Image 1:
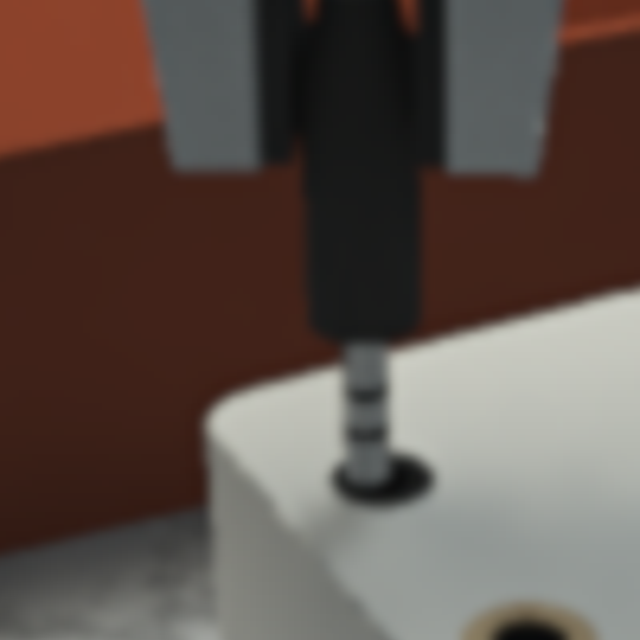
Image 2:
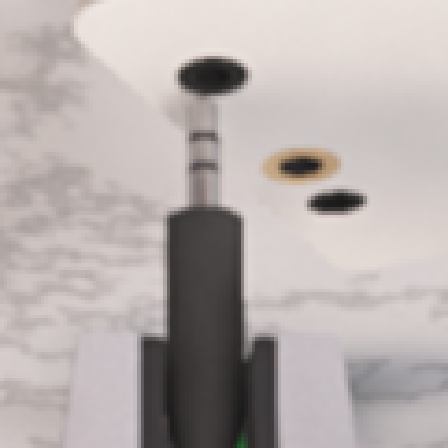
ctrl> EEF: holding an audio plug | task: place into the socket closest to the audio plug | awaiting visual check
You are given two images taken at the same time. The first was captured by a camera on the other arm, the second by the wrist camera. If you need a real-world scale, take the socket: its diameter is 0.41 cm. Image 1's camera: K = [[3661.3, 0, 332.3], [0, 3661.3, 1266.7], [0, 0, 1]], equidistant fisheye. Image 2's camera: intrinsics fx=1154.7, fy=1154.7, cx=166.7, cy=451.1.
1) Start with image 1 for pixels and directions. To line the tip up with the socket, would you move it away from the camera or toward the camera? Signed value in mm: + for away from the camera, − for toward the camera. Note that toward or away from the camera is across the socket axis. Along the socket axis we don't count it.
2.4
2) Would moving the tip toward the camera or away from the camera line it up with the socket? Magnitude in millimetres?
away, 2.4 mm
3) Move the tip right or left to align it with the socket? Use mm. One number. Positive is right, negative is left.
1.2
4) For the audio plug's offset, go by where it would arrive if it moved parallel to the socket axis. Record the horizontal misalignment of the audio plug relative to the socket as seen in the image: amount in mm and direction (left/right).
1.2 mm left
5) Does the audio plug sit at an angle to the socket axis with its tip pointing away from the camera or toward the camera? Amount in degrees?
0°
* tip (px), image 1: (367, 476)
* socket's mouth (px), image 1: (383, 479)
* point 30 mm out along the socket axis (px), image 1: (376, 134)
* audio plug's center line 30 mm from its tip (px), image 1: (360, 126)
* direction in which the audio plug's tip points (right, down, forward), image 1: [0.02, 0.71, 0.71]
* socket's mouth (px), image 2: (212, 76)
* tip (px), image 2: (202, 103)
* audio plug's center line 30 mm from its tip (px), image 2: (205, 365)
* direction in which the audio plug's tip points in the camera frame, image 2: [0.00, -0.97, 0.23]
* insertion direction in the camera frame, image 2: [0.00, -0.98, 0.22]
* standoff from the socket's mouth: 1.8 mm
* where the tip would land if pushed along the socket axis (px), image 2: (202, 88)
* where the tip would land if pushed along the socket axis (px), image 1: (368, 496)
